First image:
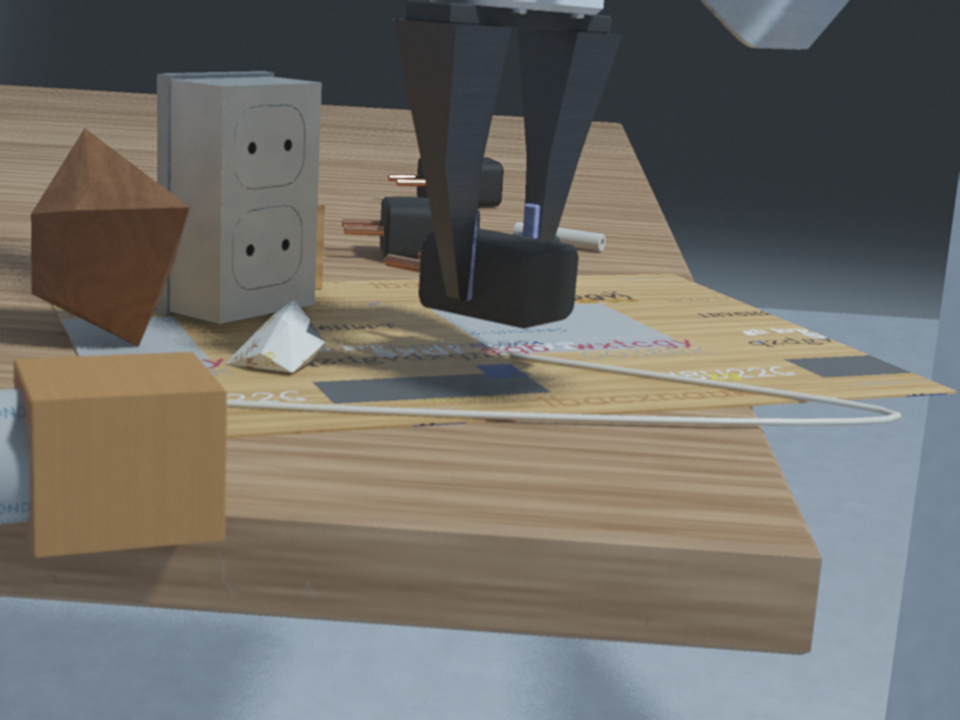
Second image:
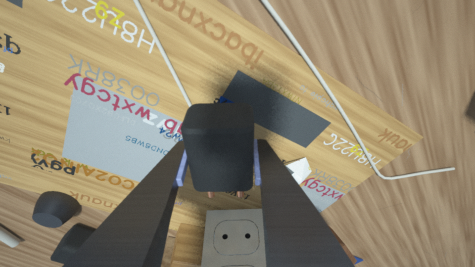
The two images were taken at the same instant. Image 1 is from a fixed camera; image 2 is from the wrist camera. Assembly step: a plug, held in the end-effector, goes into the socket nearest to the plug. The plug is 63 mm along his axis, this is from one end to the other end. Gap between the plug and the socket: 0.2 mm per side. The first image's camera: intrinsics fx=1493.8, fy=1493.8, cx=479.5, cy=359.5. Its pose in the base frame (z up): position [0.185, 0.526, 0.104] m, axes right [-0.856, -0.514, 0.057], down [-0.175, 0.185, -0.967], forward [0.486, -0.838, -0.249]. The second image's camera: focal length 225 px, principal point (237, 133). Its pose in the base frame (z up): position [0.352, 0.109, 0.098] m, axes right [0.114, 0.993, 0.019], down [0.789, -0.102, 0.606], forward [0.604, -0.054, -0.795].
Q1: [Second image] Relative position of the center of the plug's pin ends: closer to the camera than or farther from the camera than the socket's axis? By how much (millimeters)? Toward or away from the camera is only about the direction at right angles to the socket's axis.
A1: 4.6 mm closer

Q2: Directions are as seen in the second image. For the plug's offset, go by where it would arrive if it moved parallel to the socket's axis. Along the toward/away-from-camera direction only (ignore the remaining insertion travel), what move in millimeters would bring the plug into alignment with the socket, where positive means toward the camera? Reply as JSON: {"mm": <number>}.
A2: {"mm": -4.6}

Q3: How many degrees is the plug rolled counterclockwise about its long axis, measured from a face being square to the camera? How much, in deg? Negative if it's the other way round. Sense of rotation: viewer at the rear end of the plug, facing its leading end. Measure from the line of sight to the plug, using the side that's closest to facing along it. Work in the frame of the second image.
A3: -7.3

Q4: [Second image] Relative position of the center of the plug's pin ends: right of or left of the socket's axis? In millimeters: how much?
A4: 5.3 mm left
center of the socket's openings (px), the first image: (268, 247)
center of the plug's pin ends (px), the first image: (404, 257)
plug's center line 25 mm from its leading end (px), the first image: (460, 269)
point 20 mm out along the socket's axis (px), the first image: (307, 255)
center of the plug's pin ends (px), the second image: (226, 195)
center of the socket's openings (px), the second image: (236, 236)
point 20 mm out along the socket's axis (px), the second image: (235, 223)
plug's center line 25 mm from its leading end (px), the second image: (223, 168)
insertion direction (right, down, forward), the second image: [0.03, 0.79, 0.61]
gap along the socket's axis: 61.4 mm
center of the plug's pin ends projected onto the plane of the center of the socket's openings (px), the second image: (230, 242)
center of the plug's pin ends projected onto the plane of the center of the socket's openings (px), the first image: (277, 233)

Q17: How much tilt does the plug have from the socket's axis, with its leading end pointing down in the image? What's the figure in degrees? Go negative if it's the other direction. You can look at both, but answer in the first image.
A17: 0.0

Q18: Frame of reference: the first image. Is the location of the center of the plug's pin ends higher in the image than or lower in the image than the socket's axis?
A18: higher

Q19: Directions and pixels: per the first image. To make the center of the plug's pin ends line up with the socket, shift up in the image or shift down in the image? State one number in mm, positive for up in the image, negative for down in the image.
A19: -6.0
